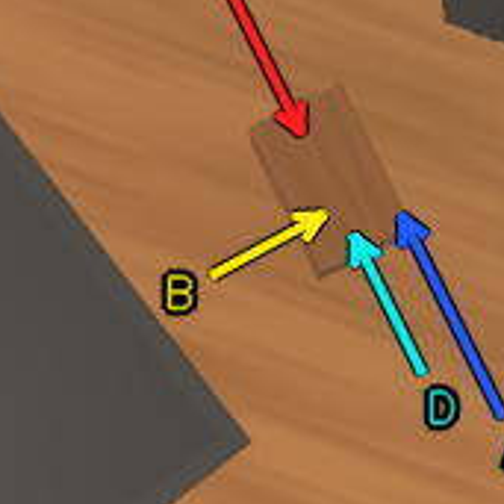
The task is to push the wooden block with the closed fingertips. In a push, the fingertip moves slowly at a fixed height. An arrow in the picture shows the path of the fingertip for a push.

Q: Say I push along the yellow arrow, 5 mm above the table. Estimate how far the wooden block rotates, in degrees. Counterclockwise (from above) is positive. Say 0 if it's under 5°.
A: 40
